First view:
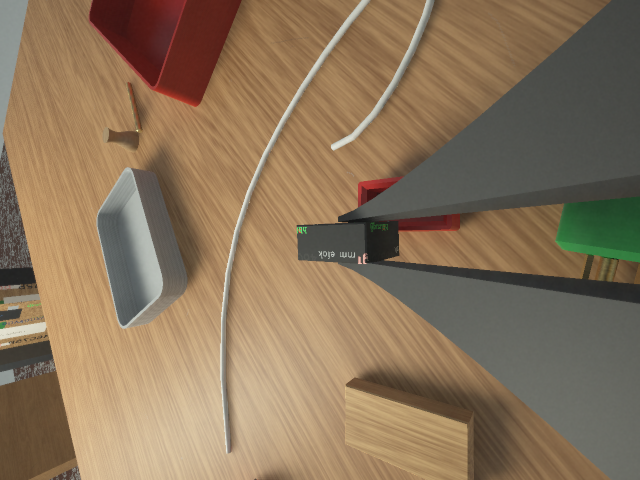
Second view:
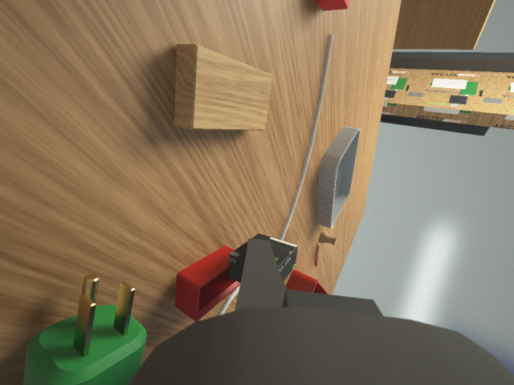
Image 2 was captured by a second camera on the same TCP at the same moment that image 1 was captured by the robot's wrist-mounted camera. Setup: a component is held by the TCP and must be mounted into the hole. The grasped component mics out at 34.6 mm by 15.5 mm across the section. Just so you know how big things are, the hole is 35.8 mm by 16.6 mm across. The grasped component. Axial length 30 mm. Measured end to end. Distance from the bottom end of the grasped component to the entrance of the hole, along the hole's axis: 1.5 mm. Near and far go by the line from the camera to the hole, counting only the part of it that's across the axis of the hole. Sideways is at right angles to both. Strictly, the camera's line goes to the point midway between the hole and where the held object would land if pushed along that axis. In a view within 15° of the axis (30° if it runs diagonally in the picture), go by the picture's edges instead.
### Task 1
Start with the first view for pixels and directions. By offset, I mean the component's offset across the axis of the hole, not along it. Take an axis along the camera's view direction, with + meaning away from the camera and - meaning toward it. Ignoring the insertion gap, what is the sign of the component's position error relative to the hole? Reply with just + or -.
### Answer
+
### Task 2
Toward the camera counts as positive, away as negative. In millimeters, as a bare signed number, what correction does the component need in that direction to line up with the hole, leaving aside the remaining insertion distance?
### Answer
14
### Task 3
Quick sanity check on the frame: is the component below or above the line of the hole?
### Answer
Below
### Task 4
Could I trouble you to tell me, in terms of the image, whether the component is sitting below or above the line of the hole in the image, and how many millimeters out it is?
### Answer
Below, 18 mm
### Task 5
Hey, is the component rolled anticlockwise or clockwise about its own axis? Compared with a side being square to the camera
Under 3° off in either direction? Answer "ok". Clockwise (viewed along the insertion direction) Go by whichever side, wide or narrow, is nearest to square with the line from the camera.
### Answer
clockwise
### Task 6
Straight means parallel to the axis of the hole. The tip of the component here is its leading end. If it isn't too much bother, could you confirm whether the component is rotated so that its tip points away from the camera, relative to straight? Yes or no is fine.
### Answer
No
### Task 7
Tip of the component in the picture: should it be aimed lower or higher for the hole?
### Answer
lower
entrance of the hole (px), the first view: (400, 203)
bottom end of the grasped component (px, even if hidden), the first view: (365, 238)
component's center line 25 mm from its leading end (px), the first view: (334, 242)
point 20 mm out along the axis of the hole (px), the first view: (382, 198)
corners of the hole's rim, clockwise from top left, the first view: (364, 188), (442, 180), (442, 220), (364, 223)
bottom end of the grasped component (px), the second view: (244, 253)
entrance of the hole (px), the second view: (222, 285)
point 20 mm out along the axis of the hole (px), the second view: (249, 301)
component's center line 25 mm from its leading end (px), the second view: (279, 266)
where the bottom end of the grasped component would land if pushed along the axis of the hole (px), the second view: (242, 252)
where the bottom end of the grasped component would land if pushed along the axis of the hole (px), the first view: (366, 238)
